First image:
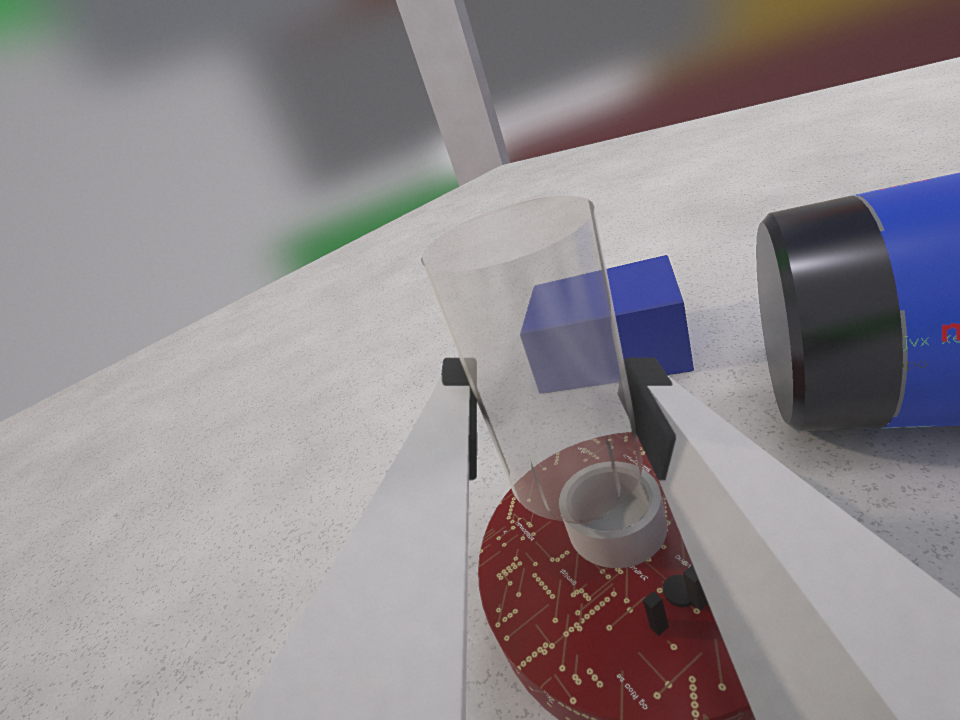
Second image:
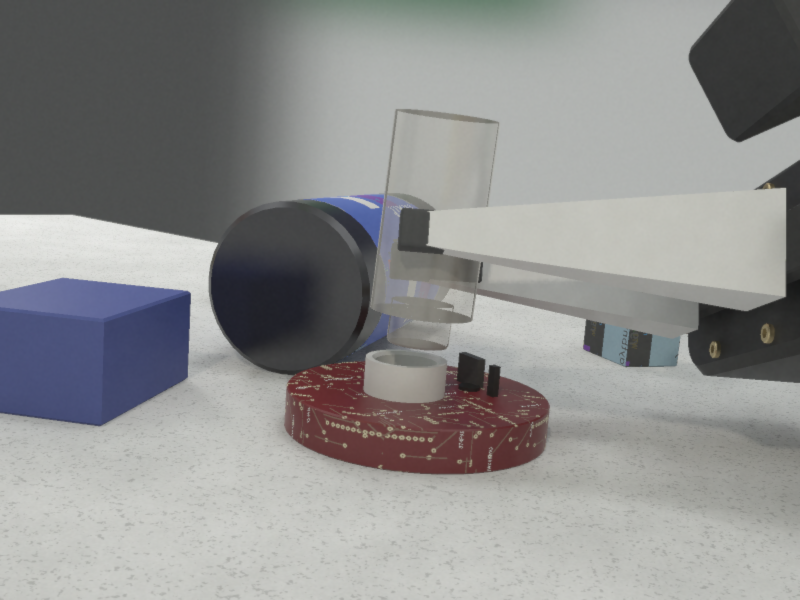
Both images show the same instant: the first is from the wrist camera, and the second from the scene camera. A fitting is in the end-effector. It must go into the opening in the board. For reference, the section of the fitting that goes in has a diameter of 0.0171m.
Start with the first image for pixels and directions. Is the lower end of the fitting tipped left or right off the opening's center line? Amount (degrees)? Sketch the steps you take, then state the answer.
Lower end at [581, 492]
50 mm back along its center line: [523, 294]
If it were straight, that would be at [516, 290]
The difference has a component of 5.4 px right
At about 5.85 px/mm, that's 5.4 / 5.85 = 0.9 mm
Its upper end leans asin(0.9 / 50) = 1° that way, so its lower end points left
Answer: Left, 1 deg
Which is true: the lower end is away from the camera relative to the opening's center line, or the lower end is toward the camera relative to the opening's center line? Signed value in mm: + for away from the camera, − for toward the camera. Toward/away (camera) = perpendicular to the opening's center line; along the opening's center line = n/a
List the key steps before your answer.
The first image: lower end at [581, 492], opening at [608, 496]
The second image: lower end at [417, 344], opening at [406, 358]
Let g be the gap along the axis, d the offset away from the first image's camera, and s the offset to the right in the first image
s ≈ -5.4 mm
In the first image it looks 2.0 mm out along the axis: 0.69 g + 0.72 d + 0.02 s = 2.0
In the second image it looks 4.2 mm out along the axis: 0.98 g - 0.01 d + 0.21 s = 4.2
Solving: g = 5.4 mm, d = -2.3 mm
Answer: -2.3
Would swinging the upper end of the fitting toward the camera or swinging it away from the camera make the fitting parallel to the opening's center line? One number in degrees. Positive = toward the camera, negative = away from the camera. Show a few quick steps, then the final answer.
Lower end at [581, 492]
50 mm back along its center line: [523, 294]
If it were straight, that would be at [516, 290]
The difference has a component of 5.7 px toward the camera
At about 2.09 px/mm, that's 5.7 / 2.09 = 2.7 mm
Its upper end leans asin(2.7 / 50) = 3° that way, so its lower end points away from the camera
Answer: -3
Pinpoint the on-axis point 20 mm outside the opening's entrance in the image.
[588, 429]
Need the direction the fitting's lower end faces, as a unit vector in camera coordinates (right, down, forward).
[0.31, 0.82, 0.49]
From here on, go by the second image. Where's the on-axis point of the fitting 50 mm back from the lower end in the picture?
[441, 160]
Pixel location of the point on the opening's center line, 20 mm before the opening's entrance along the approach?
[412, 287]
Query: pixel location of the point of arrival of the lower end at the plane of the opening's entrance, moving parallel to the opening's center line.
[415, 363]
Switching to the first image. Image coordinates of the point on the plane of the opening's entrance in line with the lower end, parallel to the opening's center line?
[586, 509]
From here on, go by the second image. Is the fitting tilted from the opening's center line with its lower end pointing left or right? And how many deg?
Left, 3 deg
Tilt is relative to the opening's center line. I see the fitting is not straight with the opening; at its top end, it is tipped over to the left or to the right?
It is tipped to the right.
